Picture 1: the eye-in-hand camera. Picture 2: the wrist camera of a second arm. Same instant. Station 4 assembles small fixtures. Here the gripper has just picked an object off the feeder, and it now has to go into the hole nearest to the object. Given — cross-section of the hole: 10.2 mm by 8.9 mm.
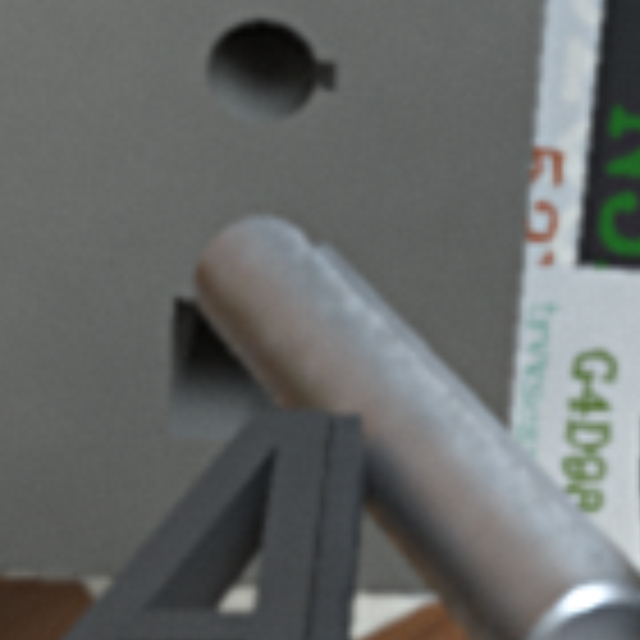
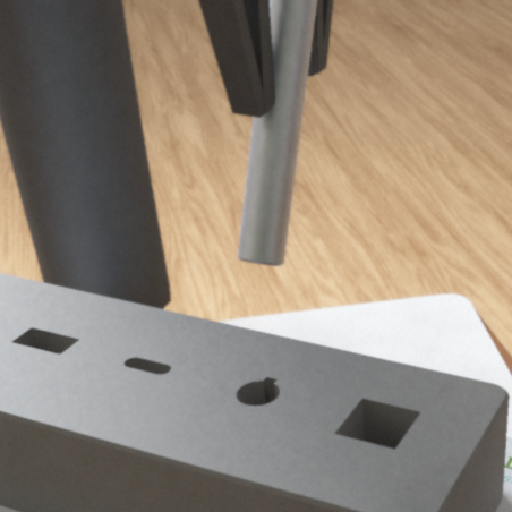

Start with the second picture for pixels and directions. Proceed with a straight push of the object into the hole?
No. Tilt the object's tail end 13.6 deg to the left and 22.7 deg toward the viewer, pivoting on its tip. Twist it 4.2 deg clockwise, as seen from its tail end. Shift the object 3.5 mm to the left. Then push it straight in.
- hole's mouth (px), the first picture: (262, 71)
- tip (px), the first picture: (249, 270)
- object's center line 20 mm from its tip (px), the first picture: (365, 403)
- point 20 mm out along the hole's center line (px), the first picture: (239, 175)
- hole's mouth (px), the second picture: (258, 393)
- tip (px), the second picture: (260, 263)
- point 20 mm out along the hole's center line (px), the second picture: (246, 306)
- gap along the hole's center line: 29.0 mm
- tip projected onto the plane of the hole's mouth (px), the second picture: (275, 392)
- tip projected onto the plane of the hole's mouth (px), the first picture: (281, 109)
